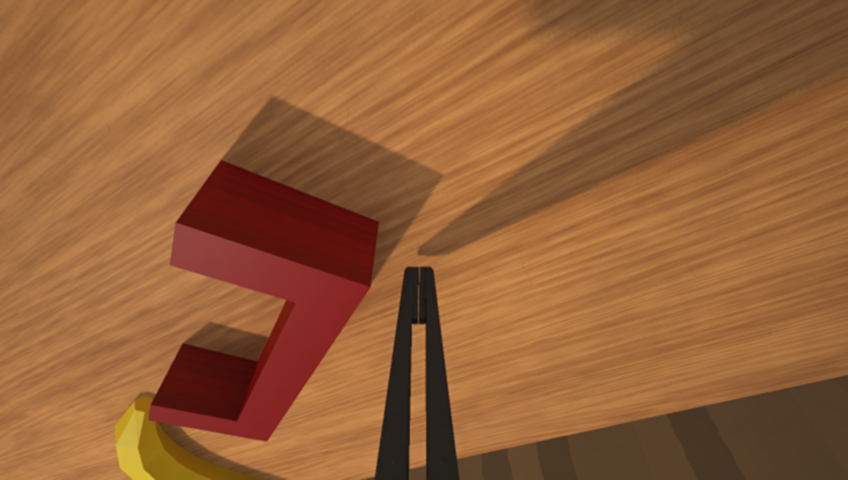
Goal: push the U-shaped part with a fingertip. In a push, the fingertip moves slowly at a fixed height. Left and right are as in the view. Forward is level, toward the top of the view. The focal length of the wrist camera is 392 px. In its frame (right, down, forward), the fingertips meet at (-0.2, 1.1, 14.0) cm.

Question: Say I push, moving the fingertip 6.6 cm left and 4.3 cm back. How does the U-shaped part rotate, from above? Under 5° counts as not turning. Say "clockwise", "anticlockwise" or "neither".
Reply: neither

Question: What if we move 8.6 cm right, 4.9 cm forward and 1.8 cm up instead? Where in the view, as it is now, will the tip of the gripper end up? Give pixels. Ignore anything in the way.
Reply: (779, 181)
